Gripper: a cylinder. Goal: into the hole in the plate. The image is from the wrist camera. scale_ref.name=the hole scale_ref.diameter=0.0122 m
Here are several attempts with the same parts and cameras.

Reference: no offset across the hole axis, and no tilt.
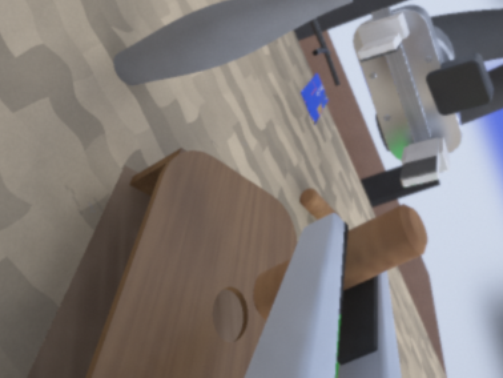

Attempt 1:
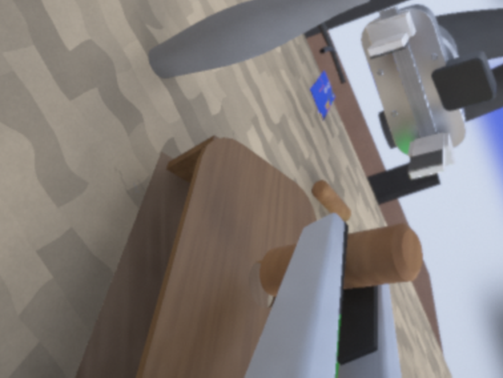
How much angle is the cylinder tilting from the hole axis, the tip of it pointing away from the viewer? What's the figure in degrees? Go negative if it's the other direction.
13
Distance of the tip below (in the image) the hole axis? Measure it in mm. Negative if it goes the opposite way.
-2

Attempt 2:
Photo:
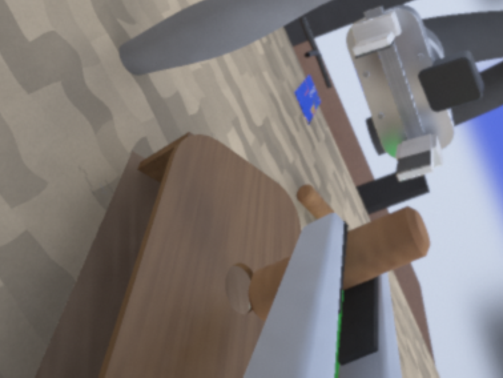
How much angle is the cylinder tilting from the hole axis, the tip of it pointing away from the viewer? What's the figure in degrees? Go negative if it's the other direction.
-4
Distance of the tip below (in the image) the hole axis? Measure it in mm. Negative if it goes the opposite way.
4
